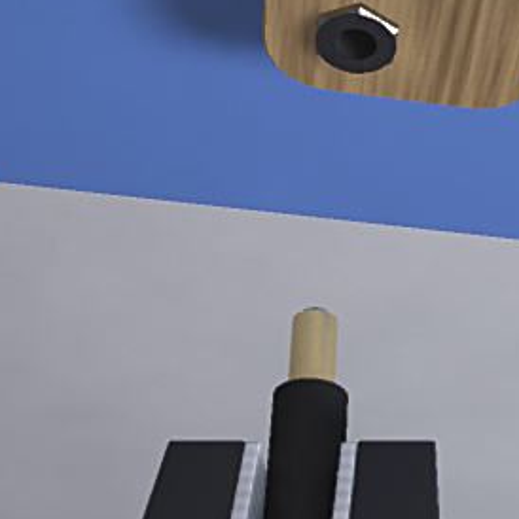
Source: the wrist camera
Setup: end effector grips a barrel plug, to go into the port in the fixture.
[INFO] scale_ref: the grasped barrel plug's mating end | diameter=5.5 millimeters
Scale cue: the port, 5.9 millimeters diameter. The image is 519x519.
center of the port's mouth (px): (355, 44)
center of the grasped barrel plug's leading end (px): (315, 315)
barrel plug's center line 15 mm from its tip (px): (308, 427)
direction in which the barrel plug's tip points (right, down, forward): [-0.04, -0.82, 0.57]
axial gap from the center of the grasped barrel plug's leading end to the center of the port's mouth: 44.6 mm
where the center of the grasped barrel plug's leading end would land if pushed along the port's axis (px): (342, 53)

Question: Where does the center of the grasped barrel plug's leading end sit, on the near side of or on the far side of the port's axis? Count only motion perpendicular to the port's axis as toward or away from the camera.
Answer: far side

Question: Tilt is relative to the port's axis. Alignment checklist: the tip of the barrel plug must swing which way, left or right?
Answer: right

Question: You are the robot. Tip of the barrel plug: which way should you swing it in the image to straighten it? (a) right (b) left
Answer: a
